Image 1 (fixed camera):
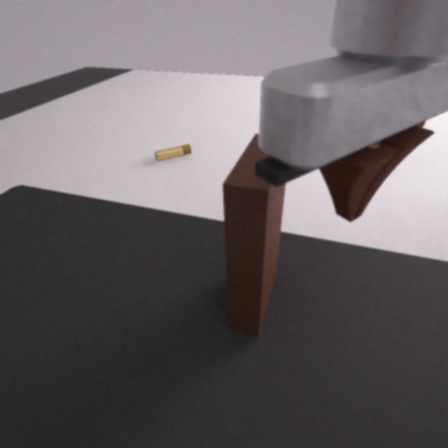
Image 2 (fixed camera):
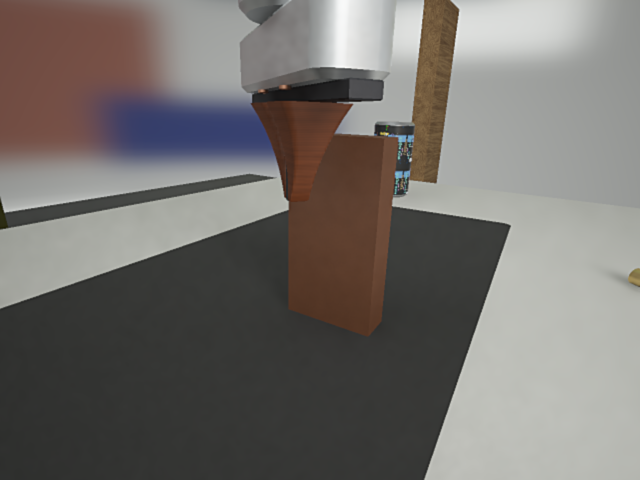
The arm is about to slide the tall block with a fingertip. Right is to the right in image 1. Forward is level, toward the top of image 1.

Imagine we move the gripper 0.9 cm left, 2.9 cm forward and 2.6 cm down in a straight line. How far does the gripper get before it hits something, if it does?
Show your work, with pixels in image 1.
Path of the gripper's tip: (348, 215) to (312, 220)
Height above the table: 9.0 cm to 6.3 cm
After 2.4 cm, the body of the gripper hits the tall block at (241, 187).
Answer: About 2.4 cm
